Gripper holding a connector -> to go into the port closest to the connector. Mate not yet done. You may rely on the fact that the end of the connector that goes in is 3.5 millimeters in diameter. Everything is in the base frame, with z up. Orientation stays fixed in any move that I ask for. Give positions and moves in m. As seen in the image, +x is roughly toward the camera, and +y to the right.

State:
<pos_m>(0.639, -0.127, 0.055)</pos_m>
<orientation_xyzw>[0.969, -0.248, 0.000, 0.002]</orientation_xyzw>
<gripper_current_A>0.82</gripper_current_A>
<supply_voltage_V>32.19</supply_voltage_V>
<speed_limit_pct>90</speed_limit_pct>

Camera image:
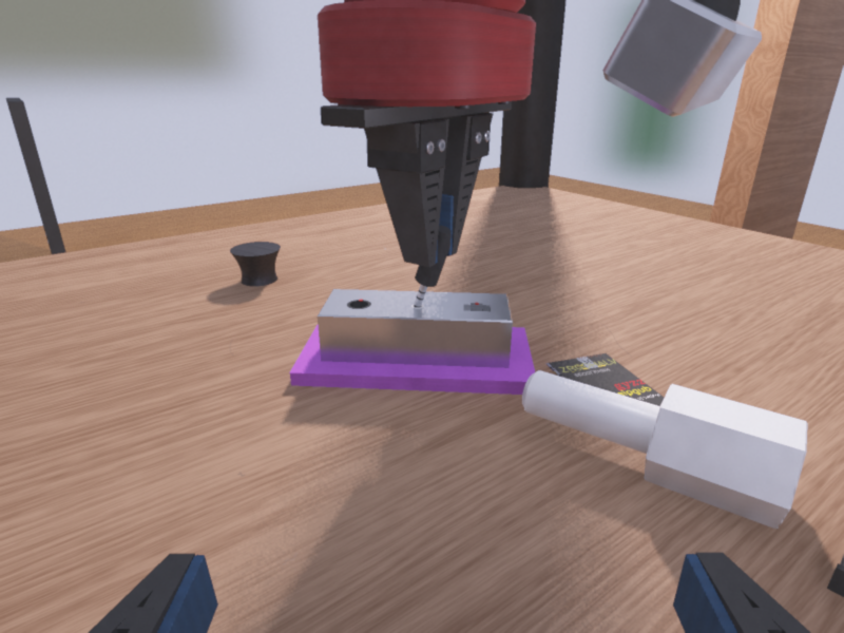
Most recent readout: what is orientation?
[0.969, -0.248, 0.000, 0.002]
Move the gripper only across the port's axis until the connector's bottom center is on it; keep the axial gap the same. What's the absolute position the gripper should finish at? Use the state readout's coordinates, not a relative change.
(0.639, -0.127, 0.055)
